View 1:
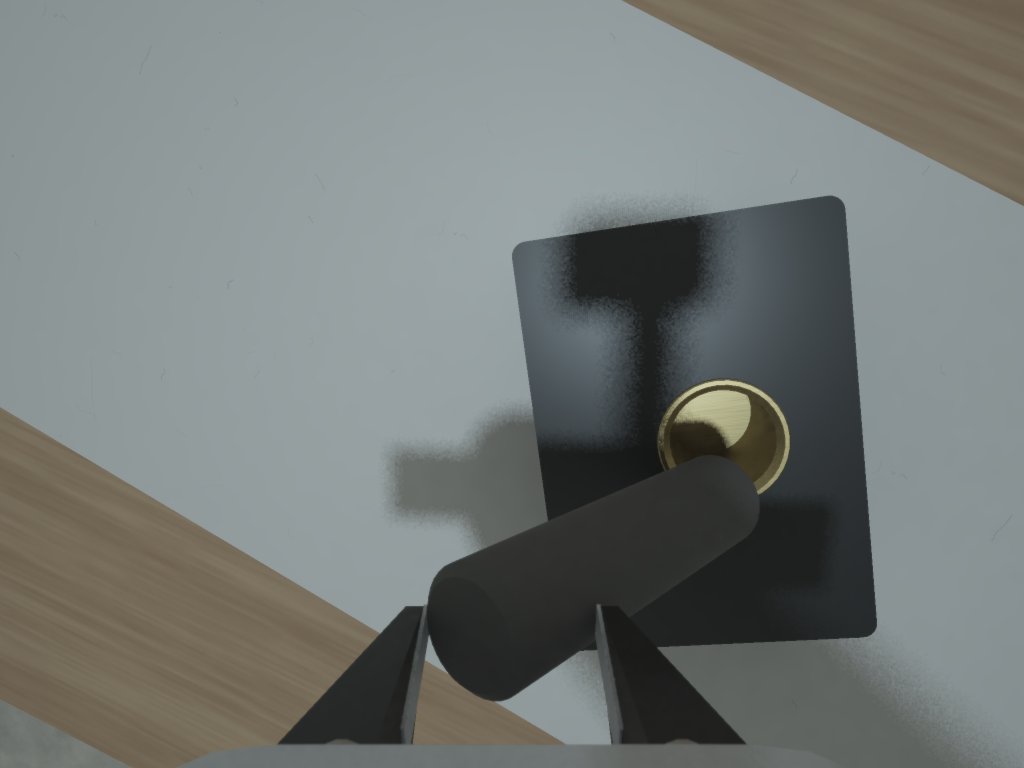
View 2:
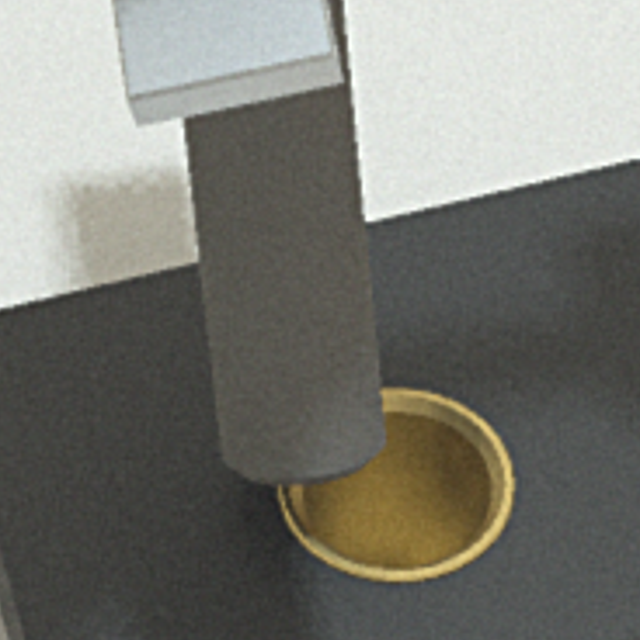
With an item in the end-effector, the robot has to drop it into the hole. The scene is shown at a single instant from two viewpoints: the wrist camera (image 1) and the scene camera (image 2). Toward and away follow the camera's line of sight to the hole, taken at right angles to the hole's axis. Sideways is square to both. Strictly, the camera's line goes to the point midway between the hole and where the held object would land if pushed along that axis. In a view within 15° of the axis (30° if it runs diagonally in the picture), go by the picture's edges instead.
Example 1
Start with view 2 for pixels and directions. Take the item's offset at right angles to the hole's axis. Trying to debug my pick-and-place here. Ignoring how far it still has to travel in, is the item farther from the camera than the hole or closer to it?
Closer
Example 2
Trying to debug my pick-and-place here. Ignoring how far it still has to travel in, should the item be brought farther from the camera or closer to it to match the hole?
Farther
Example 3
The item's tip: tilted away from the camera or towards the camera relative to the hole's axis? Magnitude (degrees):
towards, 31°
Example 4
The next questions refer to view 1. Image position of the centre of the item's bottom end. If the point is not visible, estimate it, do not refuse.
(718, 498)
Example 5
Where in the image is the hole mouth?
(723, 443)
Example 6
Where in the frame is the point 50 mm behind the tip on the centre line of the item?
(613, 555)
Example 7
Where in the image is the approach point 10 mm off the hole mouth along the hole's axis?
(728, 452)
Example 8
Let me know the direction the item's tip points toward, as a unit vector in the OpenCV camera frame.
[0.65, -0.12, 0.75]
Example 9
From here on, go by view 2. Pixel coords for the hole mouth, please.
(397, 480)
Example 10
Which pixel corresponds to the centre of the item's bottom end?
(305, 458)
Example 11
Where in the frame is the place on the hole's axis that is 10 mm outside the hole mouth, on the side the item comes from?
(398, 440)
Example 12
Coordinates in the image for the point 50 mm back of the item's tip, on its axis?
(269, 126)
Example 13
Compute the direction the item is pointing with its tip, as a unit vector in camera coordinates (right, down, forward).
[0.08, 0.94, 0.33]
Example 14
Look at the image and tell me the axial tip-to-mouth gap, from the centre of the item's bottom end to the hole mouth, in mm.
7 mm
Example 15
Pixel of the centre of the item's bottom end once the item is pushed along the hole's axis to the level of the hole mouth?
(306, 485)
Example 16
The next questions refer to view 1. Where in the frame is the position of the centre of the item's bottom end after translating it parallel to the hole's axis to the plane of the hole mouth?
(715, 490)
